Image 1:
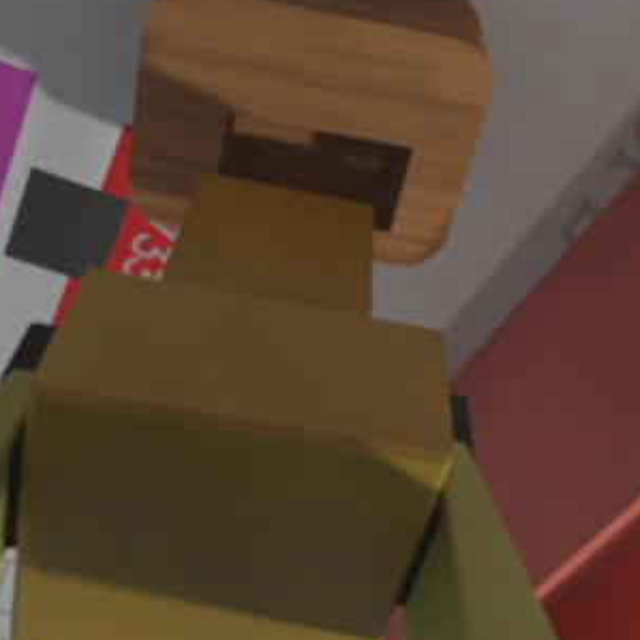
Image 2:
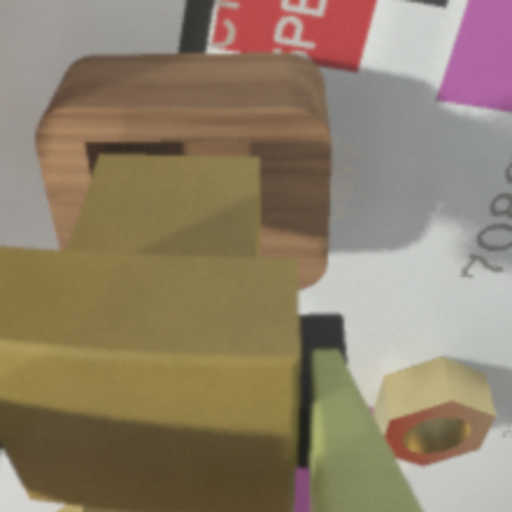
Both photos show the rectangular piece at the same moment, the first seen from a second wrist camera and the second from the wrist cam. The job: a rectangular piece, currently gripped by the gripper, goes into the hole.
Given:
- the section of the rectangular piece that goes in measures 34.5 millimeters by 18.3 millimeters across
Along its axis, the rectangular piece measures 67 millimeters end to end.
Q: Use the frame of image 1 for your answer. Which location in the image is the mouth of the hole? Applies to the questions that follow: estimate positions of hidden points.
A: (311, 175)

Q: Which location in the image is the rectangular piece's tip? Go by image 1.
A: (280, 222)

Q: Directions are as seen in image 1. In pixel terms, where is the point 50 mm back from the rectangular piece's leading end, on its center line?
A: (238, 440)

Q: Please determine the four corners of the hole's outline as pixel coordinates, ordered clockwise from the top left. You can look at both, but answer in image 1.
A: (227, 113), (413, 148), (389, 233), (213, 201)

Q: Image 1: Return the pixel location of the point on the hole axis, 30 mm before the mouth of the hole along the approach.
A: (296, 275)

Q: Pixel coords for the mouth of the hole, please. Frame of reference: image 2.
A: (170, 181)

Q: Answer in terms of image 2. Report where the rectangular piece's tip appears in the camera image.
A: (182, 186)

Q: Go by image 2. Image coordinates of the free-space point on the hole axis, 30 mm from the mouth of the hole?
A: (152, 268)

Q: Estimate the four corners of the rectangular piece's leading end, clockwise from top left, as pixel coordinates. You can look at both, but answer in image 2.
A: (106, 155), (254, 158), (255, 214), (115, 211)

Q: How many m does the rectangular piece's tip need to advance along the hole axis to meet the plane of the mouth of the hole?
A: 0.0095 m

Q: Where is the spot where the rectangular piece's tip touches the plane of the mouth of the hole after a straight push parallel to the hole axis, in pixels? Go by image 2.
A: (186, 161)

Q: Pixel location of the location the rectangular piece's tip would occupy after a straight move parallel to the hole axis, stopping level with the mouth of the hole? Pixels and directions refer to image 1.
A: (286, 193)

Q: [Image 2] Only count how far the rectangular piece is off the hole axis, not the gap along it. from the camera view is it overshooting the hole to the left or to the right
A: to the right

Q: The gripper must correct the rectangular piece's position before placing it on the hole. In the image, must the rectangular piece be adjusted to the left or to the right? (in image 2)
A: To the left

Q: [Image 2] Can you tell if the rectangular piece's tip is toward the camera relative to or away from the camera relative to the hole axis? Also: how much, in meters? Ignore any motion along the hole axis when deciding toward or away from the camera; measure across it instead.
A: Toward, 0.0067 m

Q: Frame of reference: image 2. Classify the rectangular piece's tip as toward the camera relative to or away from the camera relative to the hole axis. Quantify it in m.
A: Toward, 0.0067 m

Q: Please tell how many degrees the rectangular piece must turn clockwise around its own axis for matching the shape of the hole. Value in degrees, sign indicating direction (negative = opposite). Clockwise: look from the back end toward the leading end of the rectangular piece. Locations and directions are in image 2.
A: -0.9
